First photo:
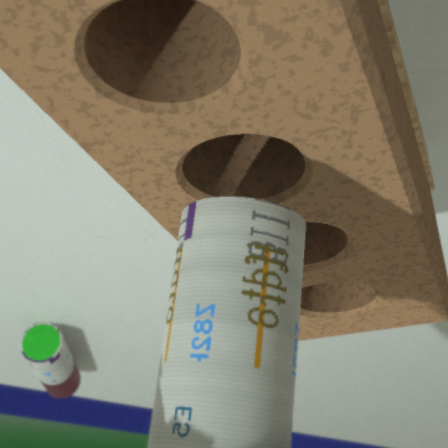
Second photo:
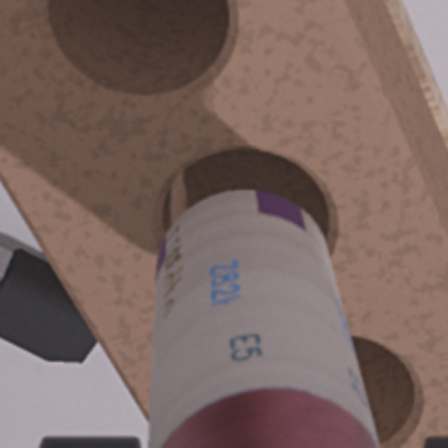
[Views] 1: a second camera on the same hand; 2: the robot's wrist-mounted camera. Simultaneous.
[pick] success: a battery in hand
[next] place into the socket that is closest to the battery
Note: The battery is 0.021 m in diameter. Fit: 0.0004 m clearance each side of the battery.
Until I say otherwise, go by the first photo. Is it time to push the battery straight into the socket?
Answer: Not yet. Tilt the battery's rear end 7.0° right and 8.5° to the near side, pivoting on its tip. Then guide it straight in.
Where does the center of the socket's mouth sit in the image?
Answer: (244, 174)
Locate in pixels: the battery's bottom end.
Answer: (243, 219)
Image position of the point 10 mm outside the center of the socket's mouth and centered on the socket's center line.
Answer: (245, 224)
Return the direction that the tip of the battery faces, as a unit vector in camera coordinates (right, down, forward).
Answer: [0.11, -0.91, 0.39]
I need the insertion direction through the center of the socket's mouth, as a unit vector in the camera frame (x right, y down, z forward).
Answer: [0.00, -0.85, 0.53]
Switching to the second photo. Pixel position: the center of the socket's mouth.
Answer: (245, 226)
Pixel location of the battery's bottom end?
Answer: (242, 268)
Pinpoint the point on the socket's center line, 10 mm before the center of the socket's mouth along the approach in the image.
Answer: (240, 274)
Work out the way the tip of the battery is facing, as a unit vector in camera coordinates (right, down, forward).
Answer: [-0.11, -0.25, 0.96]
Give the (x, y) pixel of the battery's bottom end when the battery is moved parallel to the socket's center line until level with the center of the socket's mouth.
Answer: (247, 225)
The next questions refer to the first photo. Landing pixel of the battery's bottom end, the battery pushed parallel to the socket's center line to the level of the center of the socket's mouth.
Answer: (242, 174)
